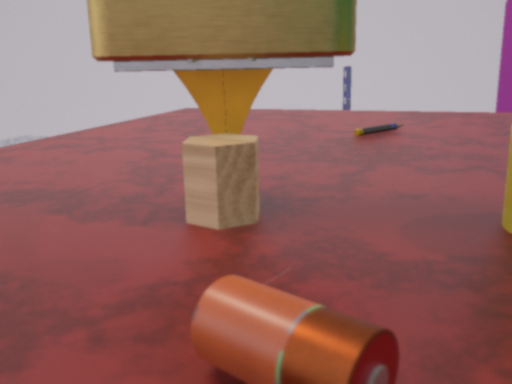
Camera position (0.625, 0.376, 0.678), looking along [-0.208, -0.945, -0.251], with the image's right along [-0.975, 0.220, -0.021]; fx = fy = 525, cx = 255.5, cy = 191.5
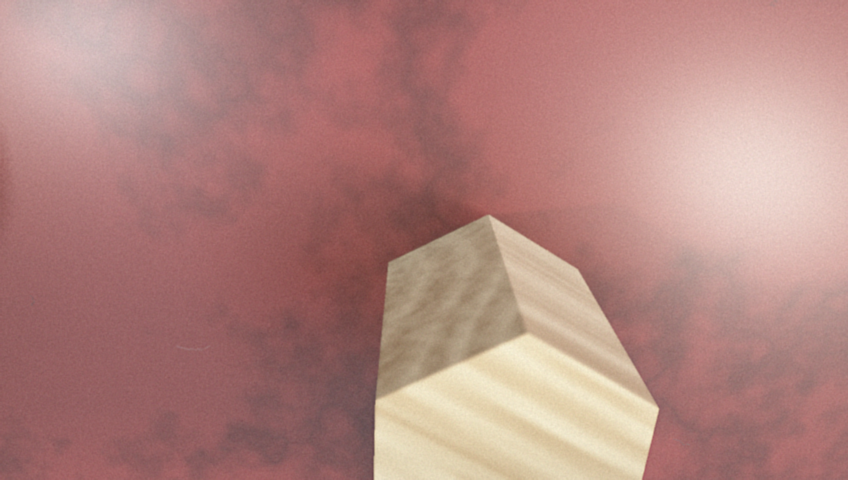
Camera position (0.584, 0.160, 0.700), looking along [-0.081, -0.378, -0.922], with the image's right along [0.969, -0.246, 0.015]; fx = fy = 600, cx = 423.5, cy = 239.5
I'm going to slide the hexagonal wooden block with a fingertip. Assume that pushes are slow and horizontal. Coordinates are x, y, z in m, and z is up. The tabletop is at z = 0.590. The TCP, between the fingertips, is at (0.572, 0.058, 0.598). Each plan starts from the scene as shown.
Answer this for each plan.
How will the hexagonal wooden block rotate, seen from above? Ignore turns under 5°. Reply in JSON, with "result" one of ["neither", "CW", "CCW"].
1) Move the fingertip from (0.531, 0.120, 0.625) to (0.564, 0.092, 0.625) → {"result": "CCW"}
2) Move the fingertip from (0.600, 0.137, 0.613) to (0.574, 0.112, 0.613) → {"result": "CCW"}
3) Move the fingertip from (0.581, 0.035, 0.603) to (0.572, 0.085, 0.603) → {"result": "CW"}
